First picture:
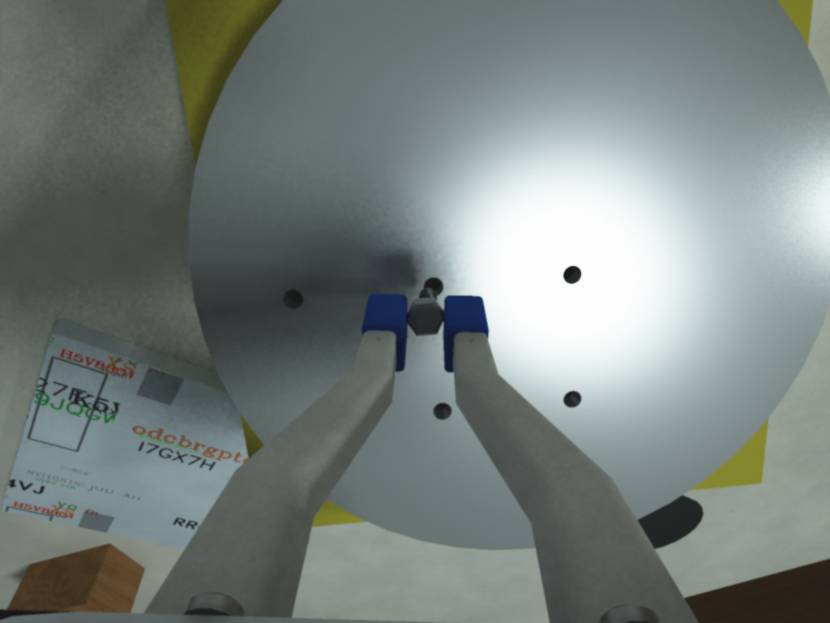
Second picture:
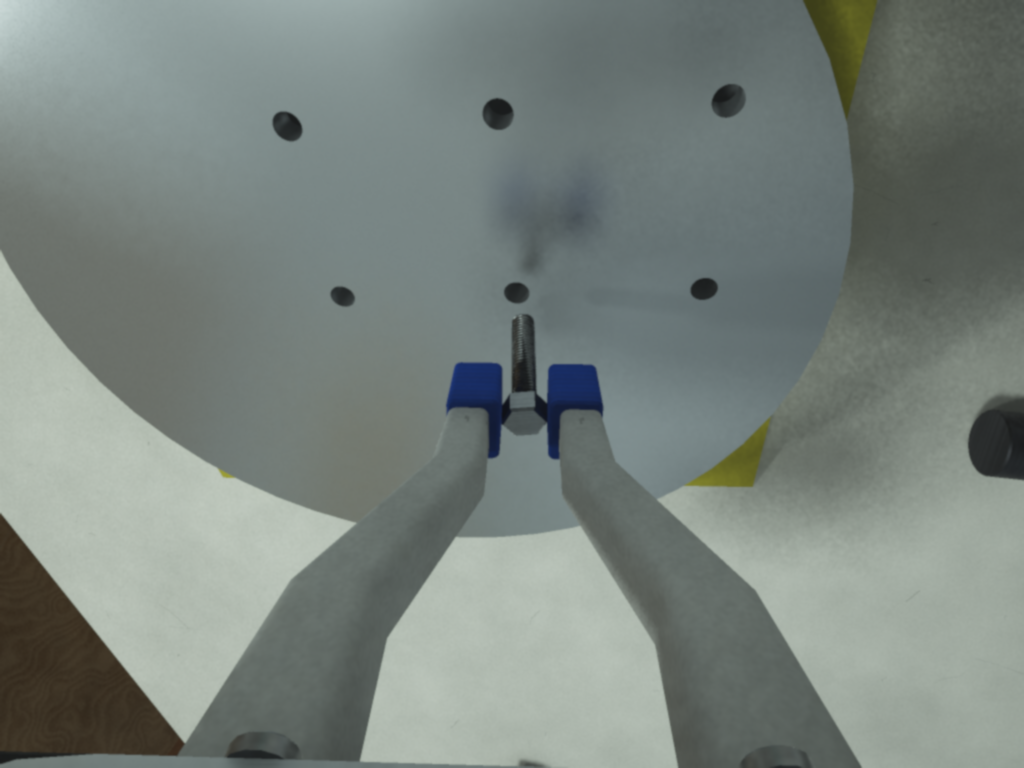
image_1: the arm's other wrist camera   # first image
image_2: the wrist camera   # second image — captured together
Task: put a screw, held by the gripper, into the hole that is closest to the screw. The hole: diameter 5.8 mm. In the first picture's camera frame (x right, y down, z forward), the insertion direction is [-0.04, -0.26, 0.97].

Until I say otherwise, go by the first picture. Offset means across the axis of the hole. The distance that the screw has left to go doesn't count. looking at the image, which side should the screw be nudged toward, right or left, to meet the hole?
right

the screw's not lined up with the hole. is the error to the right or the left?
to the left

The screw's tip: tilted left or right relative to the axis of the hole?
right

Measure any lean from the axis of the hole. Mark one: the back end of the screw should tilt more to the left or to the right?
right

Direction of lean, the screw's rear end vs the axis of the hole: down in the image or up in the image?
up

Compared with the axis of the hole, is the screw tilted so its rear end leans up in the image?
yes

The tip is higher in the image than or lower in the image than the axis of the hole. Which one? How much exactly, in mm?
0.2 mm lower
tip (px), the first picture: (428, 296)
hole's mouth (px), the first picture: (433, 286)
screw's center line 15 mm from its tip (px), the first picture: (426, 307)
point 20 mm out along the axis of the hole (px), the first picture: (439, 303)
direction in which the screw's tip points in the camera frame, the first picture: [0.05, -0.20, 0.98]
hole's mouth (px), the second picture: (516, 293)
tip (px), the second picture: (523, 321)
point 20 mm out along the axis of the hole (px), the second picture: (508, 349)
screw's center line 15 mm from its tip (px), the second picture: (523, 371)
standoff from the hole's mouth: 10.7 mm
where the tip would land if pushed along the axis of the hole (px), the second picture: (527, 292)
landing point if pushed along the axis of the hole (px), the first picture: (425, 287)
